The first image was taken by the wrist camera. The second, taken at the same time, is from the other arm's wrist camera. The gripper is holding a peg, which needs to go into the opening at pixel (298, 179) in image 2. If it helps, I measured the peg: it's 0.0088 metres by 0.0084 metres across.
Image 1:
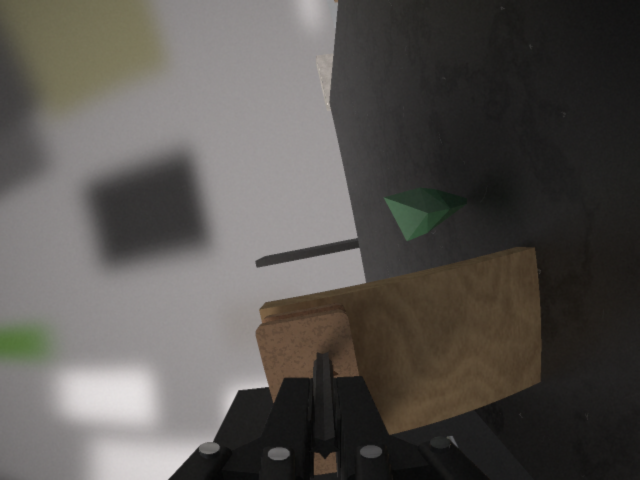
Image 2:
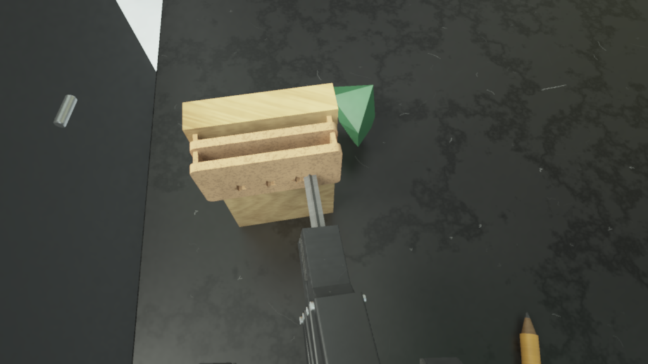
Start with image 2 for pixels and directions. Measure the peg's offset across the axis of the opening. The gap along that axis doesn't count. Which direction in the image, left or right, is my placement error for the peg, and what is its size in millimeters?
Right, 8.1 mm
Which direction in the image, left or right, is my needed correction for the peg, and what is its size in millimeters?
Left, 8.1 mm
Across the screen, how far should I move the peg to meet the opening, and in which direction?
8.1 mm to the left
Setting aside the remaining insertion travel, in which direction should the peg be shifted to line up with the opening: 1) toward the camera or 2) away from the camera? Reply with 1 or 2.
2
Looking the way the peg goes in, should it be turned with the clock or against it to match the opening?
Against it
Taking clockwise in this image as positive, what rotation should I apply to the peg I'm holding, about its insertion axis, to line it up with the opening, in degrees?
-10°
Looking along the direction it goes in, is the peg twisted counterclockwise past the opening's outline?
No.
